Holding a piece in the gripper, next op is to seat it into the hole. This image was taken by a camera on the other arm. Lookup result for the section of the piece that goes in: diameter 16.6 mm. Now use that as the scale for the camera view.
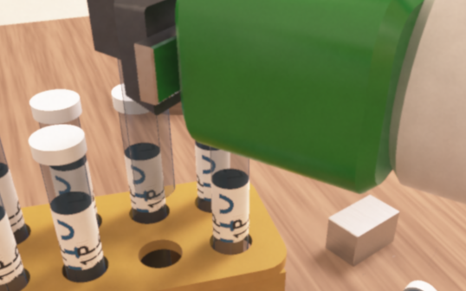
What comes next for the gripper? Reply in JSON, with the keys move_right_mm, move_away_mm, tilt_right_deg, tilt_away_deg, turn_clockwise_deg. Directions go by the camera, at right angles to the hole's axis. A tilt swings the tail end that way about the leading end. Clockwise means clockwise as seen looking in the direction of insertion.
{"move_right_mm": -0.9, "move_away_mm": 1.6, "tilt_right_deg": 0, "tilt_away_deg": 0, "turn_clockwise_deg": 0}
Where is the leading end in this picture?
(155, 189)
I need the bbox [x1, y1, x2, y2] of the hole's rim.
[138, 239, 182, 268]
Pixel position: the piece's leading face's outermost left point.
(137, 191)
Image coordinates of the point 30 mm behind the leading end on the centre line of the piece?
(148, 125)
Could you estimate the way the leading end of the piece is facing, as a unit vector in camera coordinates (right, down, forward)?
[-0.01, 0.80, 0.60]
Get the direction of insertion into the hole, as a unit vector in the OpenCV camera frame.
[-0.02, 0.80, 0.60]
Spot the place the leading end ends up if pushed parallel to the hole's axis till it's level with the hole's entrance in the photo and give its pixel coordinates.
(162, 255)
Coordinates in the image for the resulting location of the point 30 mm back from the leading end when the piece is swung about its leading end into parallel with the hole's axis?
(148, 125)
